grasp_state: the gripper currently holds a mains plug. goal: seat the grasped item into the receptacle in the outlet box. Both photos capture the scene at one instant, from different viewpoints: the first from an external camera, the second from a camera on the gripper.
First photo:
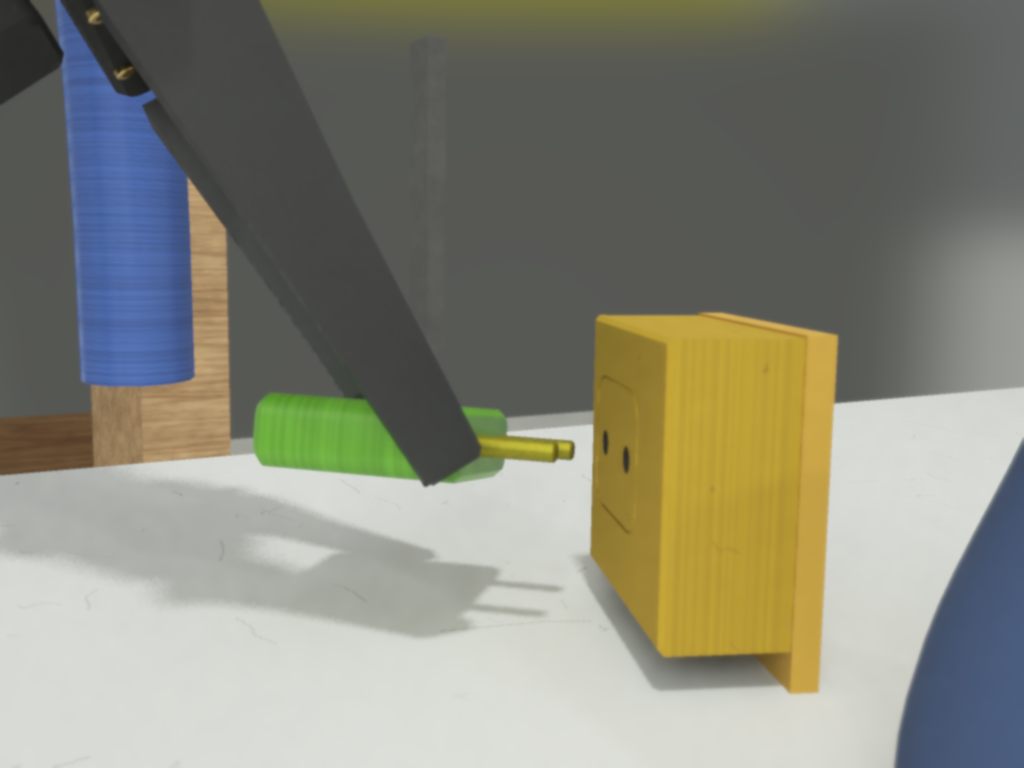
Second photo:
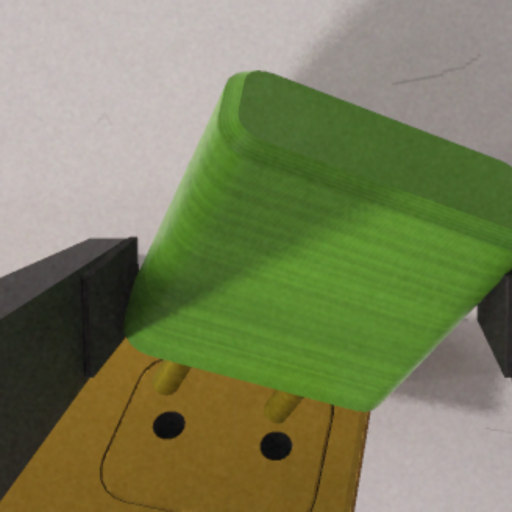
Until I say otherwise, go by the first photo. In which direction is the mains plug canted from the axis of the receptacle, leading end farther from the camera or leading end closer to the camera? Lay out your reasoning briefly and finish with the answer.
If it were straight, the mains plug would be seen about 80° from end-on
It's seen about 100° from end-on
Its back end leans 100 - 80 = 20° farther from the camera, so its leading end points closer to the camera
So: Closer

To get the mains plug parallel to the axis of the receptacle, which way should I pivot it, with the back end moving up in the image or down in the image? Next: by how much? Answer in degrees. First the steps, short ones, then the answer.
Leading end at (565, 451)
50 mm back along its center line: (341, 433)
If it were straight, that would be at (321, 454)
The difference has a component of 22.0 px up in the image
At about 4.76 px/mm, that's 22.0 / 4.76 = 4.6 mm
Its back end leans asin(4.6 / 50) = 5° that way, so its leading end points down in the image
So: 5° down

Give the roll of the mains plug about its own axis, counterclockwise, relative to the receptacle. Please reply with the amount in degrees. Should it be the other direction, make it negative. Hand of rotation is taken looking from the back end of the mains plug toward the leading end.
+9
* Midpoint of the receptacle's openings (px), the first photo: (615, 450)
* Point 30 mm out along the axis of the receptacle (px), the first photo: (472, 452)
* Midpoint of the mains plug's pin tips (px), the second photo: (220, 398)
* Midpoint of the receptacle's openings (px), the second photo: (222, 435)
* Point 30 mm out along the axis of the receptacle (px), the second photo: (217, 320)
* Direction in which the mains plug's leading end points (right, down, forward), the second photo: [-0.43, 0.67, 0.61]
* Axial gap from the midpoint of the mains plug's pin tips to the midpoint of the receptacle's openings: 10.5 mm
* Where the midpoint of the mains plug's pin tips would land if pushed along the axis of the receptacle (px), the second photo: (222, 435)
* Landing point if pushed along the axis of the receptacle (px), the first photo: (615, 450)

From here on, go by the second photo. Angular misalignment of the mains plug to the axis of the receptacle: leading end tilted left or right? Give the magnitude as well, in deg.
20° left

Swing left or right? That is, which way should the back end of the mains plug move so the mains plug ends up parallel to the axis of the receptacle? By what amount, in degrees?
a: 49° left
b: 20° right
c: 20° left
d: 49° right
c
